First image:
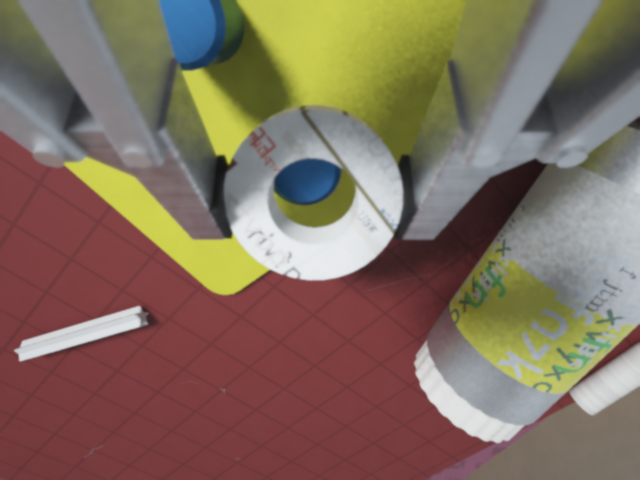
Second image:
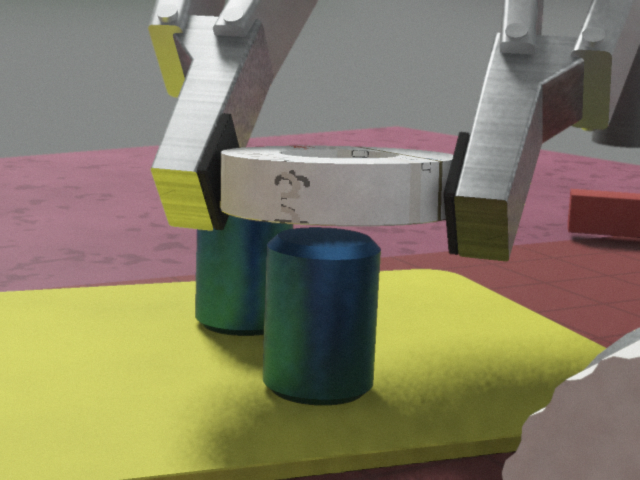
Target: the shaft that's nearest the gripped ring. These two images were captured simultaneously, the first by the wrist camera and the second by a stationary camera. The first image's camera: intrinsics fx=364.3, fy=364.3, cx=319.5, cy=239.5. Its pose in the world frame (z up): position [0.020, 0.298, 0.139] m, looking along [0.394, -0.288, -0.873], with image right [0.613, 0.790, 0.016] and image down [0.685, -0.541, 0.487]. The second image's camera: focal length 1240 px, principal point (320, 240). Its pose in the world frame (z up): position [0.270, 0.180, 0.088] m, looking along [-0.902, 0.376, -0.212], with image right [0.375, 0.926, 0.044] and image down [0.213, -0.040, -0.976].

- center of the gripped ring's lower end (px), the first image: (314, 190)
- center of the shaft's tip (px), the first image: (303, 172)
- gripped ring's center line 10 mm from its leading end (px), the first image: (313, 201)
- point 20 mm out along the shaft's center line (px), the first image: (301, 199)
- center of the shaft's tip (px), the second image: (324, 236)
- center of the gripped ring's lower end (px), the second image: (337, 211)
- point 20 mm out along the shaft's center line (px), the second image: (329, 137)
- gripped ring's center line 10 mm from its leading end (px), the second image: (339, 160)
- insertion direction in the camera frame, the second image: [-0.04, 0.98, 0.21]
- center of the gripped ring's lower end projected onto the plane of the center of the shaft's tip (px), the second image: (336, 241)
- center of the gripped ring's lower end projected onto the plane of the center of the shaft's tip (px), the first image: (314, 182)
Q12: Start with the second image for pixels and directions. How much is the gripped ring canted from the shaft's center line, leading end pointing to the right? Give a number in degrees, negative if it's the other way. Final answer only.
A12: 1
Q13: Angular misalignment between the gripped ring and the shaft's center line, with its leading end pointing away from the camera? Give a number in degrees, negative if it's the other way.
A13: -4
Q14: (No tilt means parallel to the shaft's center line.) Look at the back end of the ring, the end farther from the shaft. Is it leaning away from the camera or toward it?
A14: Away
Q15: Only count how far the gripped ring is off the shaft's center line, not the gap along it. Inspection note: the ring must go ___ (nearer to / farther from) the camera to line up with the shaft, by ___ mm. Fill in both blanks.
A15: Farther from, 3.8 mm
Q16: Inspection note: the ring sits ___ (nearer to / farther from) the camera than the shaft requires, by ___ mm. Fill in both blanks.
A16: Nearer to, 3.8 mm
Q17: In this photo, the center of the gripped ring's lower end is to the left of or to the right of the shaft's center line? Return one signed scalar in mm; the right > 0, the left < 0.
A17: 2.4
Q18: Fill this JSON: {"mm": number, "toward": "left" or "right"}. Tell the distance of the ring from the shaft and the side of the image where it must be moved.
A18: {"mm": 2.4, "toward": "left"}
